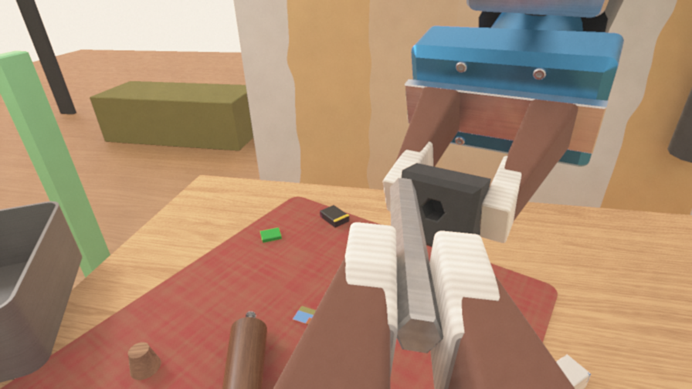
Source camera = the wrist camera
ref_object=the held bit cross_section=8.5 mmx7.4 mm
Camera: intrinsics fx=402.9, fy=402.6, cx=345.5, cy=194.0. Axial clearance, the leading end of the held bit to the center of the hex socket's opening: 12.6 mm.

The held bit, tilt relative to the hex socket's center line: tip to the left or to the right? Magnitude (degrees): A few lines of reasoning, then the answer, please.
Tip at [402, 188]
50 mm back along its center line: [411, 265]
If it were straight, that would be at [314, 240]
The difference has a component of 87.8 px to the right
At about 4.01 px/mm, that's 87.8 / 4.01 = 21.9 mm
Its rear end leans asin(21.9 / 50) = 26° that way, so its tip points to the left
Answer: Left, 26°

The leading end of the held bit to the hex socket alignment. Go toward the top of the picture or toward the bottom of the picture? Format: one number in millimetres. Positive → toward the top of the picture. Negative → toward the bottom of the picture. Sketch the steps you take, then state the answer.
Tip at [402, 188], hex socket at [432, 210]
Gap along the axis ≈ 12.6 mm
Pushed straight in, it lands at [417, 179]
Its miss has a component of 27.4 px toward the top of the picture
Scale that way ≈ 2.67 px/mm
Offset = 27.4 / 2.67 = 10.3 mm
Answer: -10.3

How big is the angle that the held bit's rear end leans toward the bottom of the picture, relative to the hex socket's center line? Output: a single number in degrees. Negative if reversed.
3

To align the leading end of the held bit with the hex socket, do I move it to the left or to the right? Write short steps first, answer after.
Tip at [402, 188], hex socket at [432, 210]
Gap along the axis ≈ 12.6 mm
Pushed straight in, it lands at [417, 179]
Its miss has a component of 17.5 px to the left
Scale that way ≈ 2.69 px/mm
Offset = 17.5 / 2.69 = 6.5 mm
Answer: Right
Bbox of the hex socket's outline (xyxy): [421, 199, 444, 221]
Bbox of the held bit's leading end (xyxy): [392, 178, 413, 197]
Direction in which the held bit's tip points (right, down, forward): [0.10, -0.35, 0.93]
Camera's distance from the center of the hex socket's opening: 14.8 cm
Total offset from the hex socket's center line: 12.2 mm
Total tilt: 26°
